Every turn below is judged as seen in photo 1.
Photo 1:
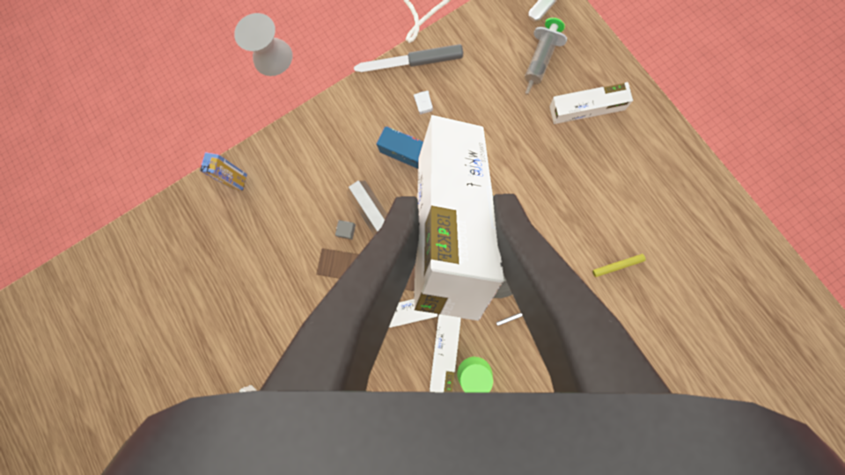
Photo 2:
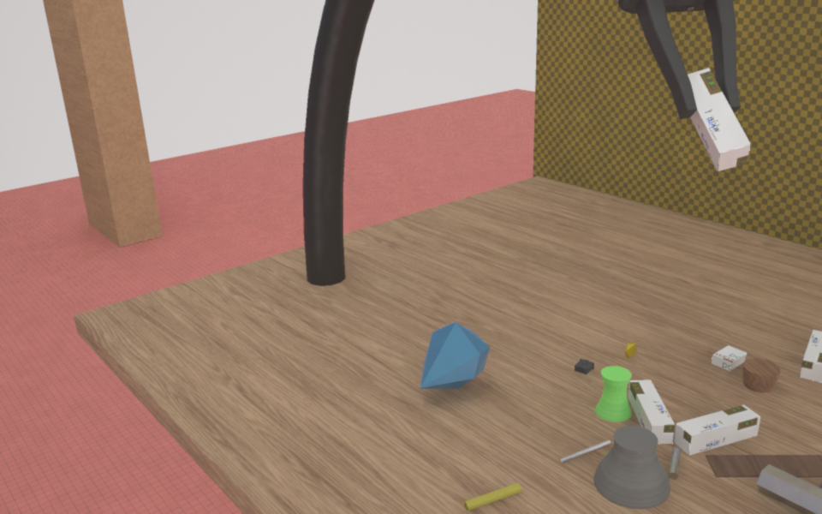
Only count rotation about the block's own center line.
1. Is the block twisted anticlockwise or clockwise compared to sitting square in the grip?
Clockwise
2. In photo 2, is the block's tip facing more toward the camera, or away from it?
Toward
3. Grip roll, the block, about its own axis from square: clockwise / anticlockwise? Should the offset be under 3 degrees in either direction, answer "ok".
Clockwise
